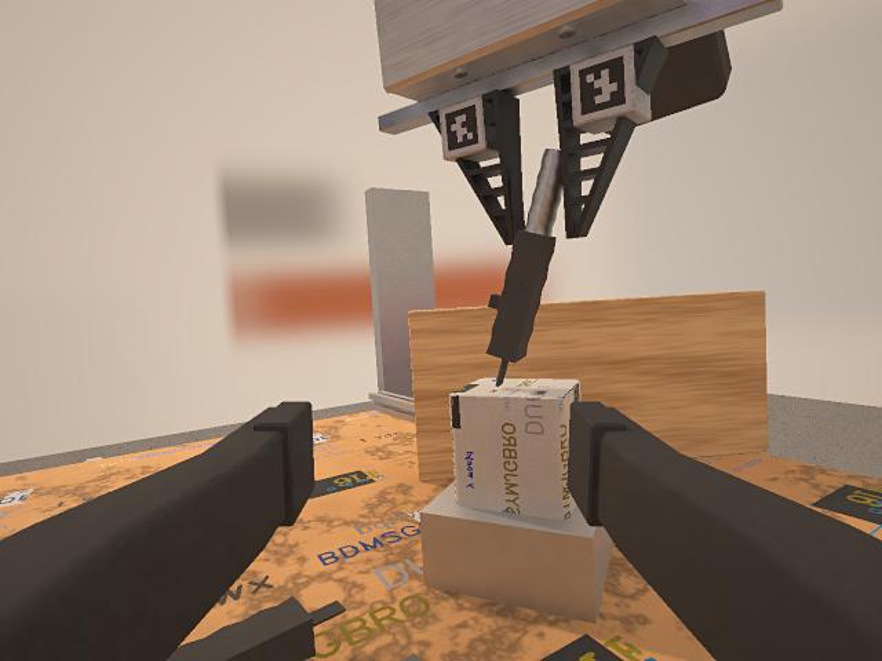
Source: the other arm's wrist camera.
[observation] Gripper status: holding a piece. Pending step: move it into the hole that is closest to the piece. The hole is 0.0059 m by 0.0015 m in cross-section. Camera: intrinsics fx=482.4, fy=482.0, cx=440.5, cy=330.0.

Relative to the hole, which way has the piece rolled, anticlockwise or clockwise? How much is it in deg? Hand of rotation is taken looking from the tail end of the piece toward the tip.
Unclear from this view: somewhere between 23.0° clockwise and 17.0° anticlockwise. I'd look again from closer, or from another side.
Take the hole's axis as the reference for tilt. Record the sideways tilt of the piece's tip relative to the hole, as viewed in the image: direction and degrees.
Left, 16.3°
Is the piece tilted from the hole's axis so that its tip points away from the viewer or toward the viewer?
Away
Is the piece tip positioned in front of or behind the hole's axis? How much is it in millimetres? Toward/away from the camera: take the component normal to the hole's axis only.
Can't tell exactly from this view: probably between 4.0 mm in front and 7.0 mm behind. A closer look or another angle would help.
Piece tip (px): (498, 384)
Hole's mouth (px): (493, 391)
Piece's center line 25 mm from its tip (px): (516, 317)
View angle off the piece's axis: 70.6°
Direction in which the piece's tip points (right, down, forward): [-0.20, 0.95, 0.25]
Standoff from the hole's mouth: 1.4 mm
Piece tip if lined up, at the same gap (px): (493, 387)
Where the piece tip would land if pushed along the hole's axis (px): (499, 388)
